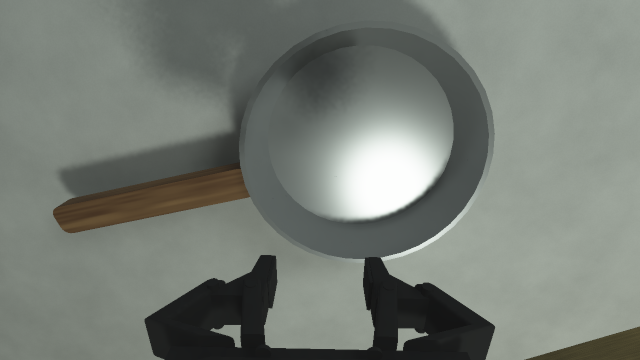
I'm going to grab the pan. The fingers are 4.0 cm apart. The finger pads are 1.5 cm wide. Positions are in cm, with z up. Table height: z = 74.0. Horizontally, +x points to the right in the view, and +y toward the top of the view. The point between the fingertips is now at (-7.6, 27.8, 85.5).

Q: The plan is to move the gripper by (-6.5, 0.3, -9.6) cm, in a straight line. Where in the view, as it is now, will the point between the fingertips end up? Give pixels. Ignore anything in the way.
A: (232, 179)

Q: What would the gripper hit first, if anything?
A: The pan
